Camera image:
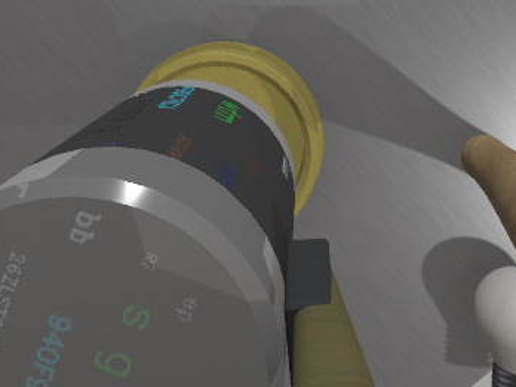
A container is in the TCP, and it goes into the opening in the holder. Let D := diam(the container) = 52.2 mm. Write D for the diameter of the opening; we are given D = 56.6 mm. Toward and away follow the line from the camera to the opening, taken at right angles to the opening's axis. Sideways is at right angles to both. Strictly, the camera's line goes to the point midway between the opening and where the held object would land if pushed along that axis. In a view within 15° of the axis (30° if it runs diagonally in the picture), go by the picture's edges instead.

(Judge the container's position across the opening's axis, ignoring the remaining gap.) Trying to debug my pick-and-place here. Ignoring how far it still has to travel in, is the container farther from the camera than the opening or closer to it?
Closer

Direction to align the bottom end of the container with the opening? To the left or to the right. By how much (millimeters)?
right, 3 mm

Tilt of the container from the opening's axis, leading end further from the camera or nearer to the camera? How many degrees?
nearer, 2°

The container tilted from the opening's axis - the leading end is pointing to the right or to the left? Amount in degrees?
0°

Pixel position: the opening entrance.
x=217, y=153

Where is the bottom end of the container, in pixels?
x=191, y=180

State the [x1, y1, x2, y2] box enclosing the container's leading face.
[96, 86, 287, 271]

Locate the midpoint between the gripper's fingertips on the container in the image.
x=133, y=286

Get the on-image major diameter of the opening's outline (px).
175 px

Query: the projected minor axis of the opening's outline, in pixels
170 px

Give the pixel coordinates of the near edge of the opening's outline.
x=257, y=77

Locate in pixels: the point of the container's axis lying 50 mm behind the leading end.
x=129, y=290

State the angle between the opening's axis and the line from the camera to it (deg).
17°

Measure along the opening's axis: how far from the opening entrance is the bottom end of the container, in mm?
41 mm

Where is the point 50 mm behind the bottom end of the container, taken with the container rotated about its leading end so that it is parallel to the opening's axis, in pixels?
x=136, y=279

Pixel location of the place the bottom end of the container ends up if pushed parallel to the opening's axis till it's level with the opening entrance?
x=215, y=139

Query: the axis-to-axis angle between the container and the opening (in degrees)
2°
